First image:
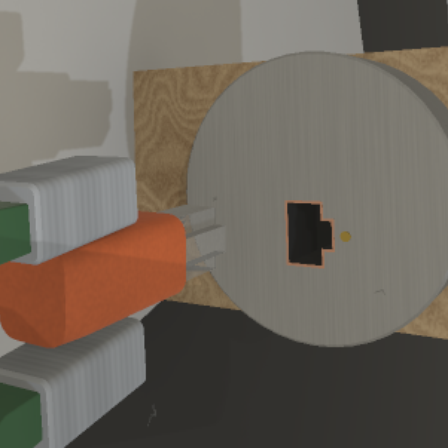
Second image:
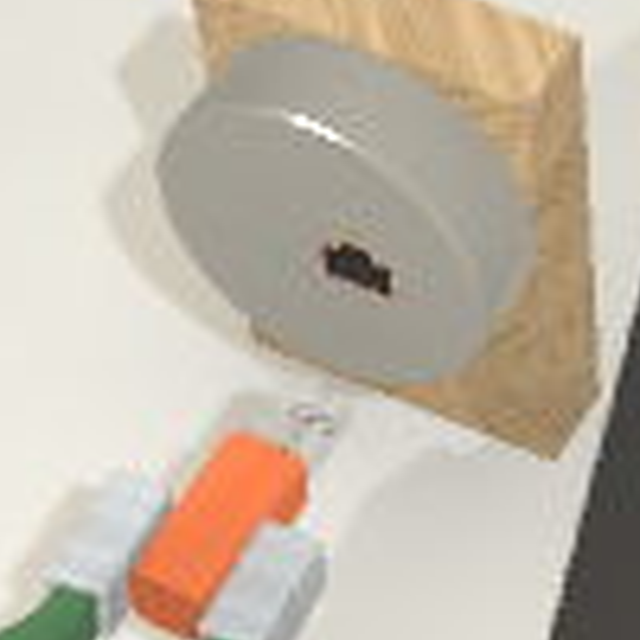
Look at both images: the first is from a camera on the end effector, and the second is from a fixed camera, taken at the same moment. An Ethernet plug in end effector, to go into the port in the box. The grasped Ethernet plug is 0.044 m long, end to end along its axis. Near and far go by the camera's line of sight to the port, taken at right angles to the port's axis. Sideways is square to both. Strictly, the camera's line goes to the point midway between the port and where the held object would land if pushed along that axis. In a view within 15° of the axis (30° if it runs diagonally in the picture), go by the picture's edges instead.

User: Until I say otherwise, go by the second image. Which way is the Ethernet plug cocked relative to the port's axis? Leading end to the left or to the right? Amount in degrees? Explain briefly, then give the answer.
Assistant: Leading end at (318, 395)
30 mm back along its center line: (218, 537)
If it were straight, that would be at (214, 536)
The difference has a component of 3.9 px to the right
At about 6.73 px/mm, that's 3.9 / 6.73 = 0.6 mm
Its tail end leans asin(0.6 / 30) = 1° that way, so its leading end points to the left
Final answer: left, 1°
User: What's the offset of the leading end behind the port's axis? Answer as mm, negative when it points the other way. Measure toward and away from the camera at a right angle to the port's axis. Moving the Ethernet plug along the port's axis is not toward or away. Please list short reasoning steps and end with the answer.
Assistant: The second image: leading end at (318, 395), port at (357, 271)
The first image: leading end at (201, 235), port at (304, 233)
Let g be the gap along the axis, d the offset away from the second image's camera, and s the offset to the right in the second image
s ≈ 6.6 mm
In the second image it looks 18.9 mm out along the axis: 0.85 g + 0.53 d = 18.9
In the first image it looks -6.9 mm across the axis (down is positive): -0.77 d + 0.64 s = -6.9
Solving: g = 13.2 mm, d = 14.4 mm
Final answer: 14.4
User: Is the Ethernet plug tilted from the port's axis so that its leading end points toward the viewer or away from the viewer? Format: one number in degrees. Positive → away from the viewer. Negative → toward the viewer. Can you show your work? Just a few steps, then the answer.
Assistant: If it were straight, the Ethernet plug would be seen about 60° from end-on
It's seen about 59° from end-on
Its tail end leans 60 - 59 = 1° toward the viewer, so its leading end points away from the viewer
Final answer: 1
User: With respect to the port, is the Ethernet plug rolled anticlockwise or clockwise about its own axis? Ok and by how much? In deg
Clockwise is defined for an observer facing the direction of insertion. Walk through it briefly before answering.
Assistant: Across its leading end, its midline runs from (286, 382) to (351, 408)
Matched to the port, that would run from (286, 383) to (351, 408)
So it's rolled about 2° clockwise
Final answer: clockwise, 2°
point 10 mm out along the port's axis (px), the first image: (283, 242)
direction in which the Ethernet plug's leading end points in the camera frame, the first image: [0.52, 0.00, 0.85]
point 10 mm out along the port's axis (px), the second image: (324, 316)
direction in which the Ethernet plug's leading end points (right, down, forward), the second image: [0.44, -0.68, 0.59]
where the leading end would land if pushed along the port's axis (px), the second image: (362, 336)
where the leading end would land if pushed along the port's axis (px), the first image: (234, 225)
